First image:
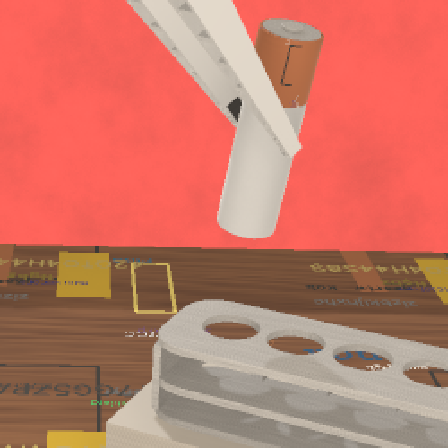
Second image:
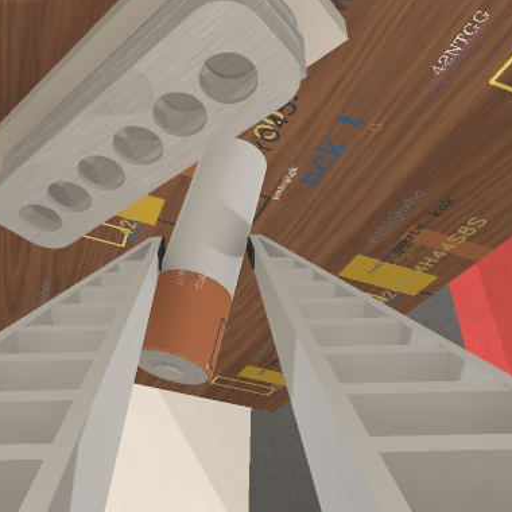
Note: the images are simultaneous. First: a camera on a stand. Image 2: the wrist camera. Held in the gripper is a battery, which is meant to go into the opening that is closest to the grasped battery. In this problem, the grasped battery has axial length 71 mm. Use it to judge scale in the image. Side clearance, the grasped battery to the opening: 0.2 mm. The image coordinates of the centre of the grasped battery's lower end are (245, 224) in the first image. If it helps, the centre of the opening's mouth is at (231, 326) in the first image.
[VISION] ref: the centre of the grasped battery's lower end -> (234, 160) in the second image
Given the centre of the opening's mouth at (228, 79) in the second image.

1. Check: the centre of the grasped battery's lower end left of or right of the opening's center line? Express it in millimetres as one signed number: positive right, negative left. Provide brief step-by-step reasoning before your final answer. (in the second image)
Leading end at (234, 160), opening at (228, 79)
Gap along the axis ≈ 37.4 mm
Pushed straight in, it lands at (238, 90)
Its miss has a component of 11.5 px right
Scale that way ≈ 2.77 px/mm
Offset = 11.5 / 2.77 = 4.2 mm
Answer: 4.2
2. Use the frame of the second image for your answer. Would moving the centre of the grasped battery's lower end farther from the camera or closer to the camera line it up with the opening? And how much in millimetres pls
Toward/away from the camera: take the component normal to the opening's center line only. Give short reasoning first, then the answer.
The second image: leading end at (234, 160), opening at (228, 79)
The first image: leading end at (245, 224), opening at (231, 326)
Let g be the gap along the axis, d the offset away from the second image's camera, and s the offset to the right in the second image
s ≈ 4.1 mm
In the second image it looks 24.6 mm out along the axis: 0.57 g + 0.82 d - 0.02 s = 24.6
In the first image it looks 36.4 mm out along the axis: 0.91 g + 0.17 d + 0.37 s = 36.4
Solving: g = 37.6 mm, d = 4.0 mm
Answer: Closer, 4.0 mm
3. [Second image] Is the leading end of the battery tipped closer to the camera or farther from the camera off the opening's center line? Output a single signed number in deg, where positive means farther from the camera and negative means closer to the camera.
-4
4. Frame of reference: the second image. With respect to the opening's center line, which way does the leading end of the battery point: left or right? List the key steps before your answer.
Leading end at (234, 160)
50 mm back along its center line: (191, 296)
If it were straight, that would be at (225, 295)
The difference has a component of 33.4 px left
At about 3.85 px/mm, that's 33.4 / 3.85 = 8.7 mm
Its rear end leans asin(8.7 / 50) = 10° that way, so its leading end points right
Answer: Right
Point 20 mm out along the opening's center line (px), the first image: (235, 276)
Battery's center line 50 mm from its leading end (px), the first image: (277, 89)
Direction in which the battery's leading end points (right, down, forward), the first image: [-0.16, 0.78, 0.61]
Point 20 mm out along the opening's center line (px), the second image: (225, 114)
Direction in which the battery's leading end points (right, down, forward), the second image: [0.26, -0.79, 0.56]
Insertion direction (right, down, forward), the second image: [0.09, -0.77, 0.63]
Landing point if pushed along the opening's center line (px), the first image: (237, 321)
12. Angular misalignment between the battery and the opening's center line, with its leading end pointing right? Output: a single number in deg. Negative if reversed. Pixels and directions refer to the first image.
-8
